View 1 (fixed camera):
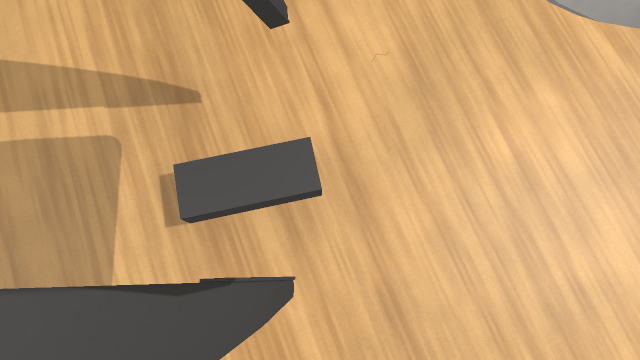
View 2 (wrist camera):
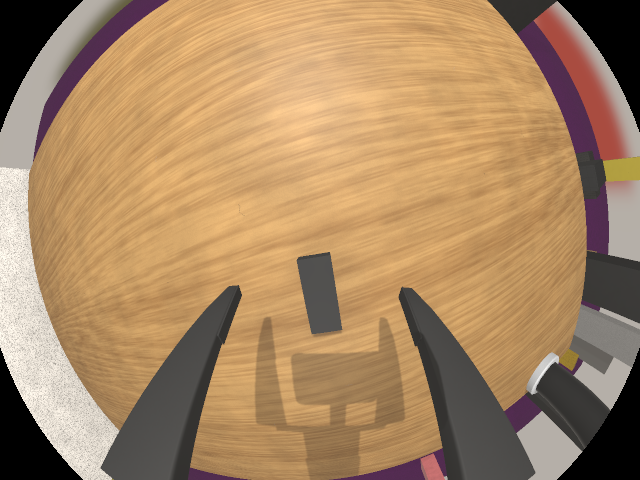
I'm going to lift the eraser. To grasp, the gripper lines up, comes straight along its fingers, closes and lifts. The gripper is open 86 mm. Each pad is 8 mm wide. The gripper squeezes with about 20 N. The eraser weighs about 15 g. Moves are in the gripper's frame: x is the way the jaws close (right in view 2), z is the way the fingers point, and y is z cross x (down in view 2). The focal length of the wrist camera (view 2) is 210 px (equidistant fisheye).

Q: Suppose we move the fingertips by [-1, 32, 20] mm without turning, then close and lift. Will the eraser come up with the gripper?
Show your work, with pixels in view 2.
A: Open fingertips: [257, 302] and [379, 303]
Their height above the table: 23 mm
Way in: clear.
Between the pads: nothing. They close 9 mm short of it.
Answer: No

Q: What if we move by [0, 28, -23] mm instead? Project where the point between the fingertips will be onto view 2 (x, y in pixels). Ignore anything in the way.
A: [319, 358]

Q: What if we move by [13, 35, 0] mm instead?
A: [340, 330]
